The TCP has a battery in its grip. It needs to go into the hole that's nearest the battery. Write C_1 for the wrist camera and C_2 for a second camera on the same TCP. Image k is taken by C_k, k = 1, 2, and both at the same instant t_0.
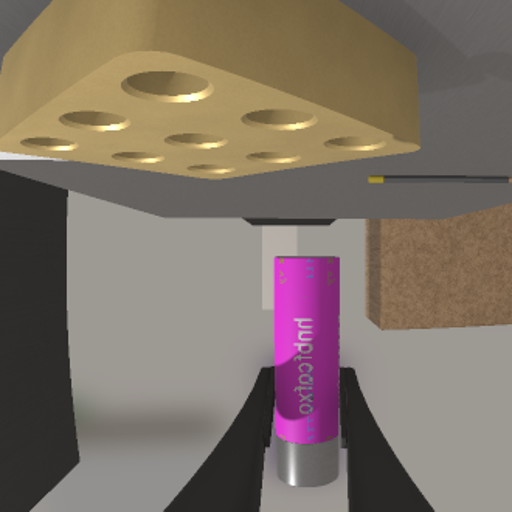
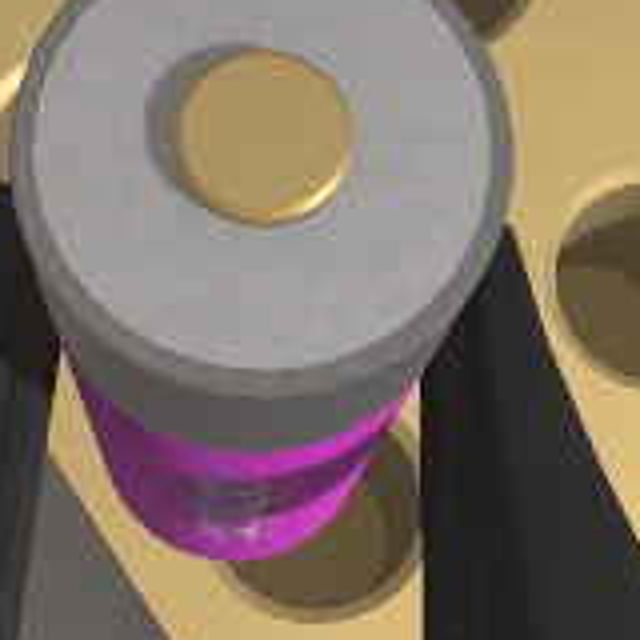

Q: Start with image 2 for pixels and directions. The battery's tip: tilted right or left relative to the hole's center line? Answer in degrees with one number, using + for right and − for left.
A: 0
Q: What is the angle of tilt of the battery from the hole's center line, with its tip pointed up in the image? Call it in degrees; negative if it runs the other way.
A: 0
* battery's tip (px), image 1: (306,256)
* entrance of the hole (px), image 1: (279,120)
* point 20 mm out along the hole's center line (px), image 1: (278,189)
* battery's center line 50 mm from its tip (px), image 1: (307,429)
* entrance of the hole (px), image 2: (315,501)
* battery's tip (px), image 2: (232,431)
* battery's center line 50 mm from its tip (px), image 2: (251,249)
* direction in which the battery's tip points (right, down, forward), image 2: [-0.10, 0.22, 0.97]
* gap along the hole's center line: 3.88 cm
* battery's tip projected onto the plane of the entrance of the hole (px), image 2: (225,499)
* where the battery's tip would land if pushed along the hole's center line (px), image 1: (307,119)
